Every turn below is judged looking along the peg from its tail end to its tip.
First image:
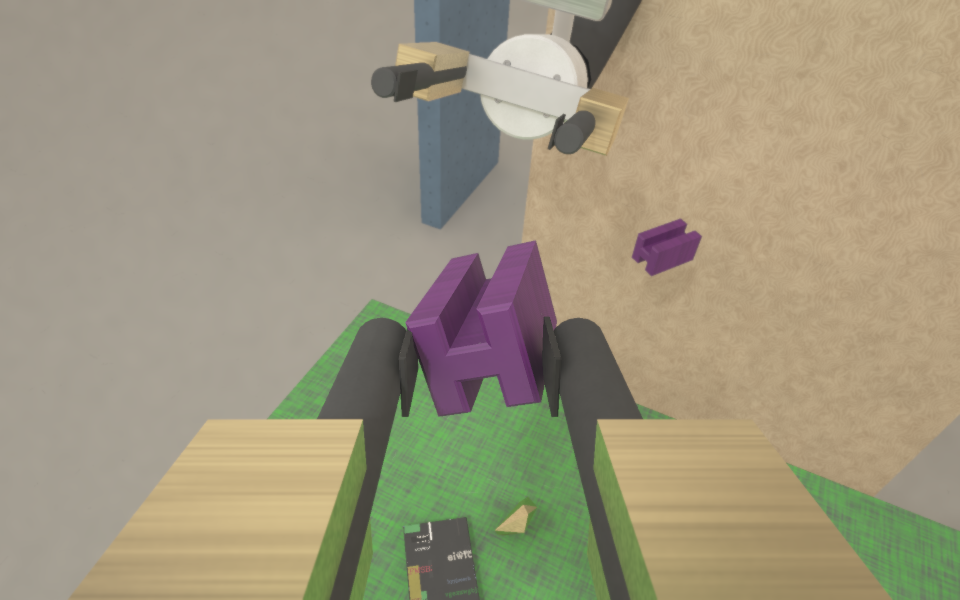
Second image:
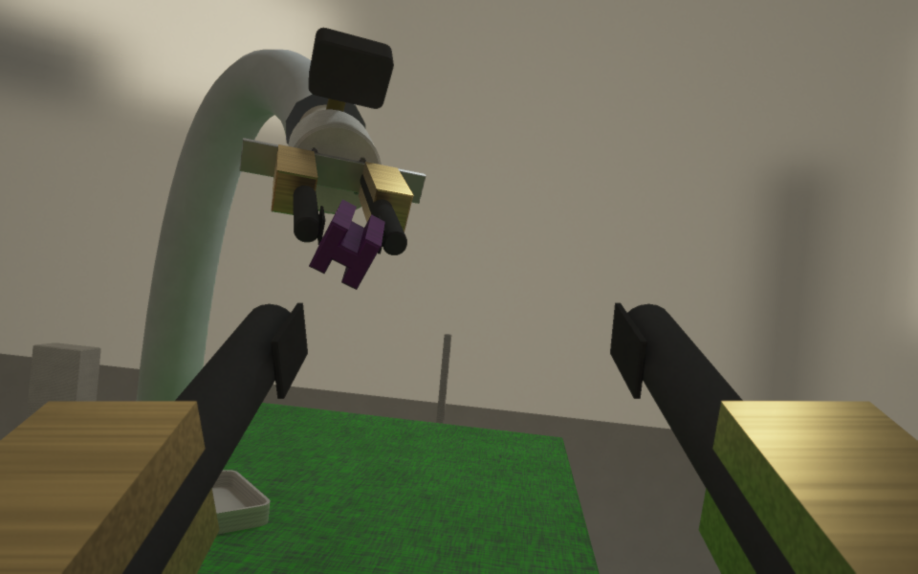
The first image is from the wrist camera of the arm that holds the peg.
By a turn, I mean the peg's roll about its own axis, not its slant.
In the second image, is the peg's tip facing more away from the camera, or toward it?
Toward
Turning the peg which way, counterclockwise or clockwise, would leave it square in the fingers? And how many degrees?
16 degrees clockwise
